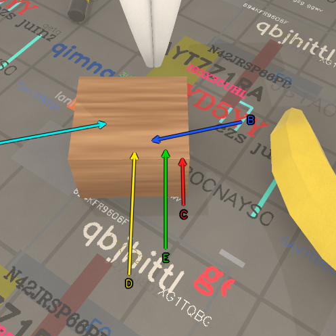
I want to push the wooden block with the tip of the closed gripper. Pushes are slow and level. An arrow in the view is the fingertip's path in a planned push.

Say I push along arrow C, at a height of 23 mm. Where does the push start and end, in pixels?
From (183, 204) to (182, 159)

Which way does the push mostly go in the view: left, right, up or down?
up

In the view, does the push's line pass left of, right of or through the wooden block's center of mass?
Right of it

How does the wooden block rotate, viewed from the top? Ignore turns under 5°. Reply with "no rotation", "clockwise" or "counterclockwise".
counterclockwise
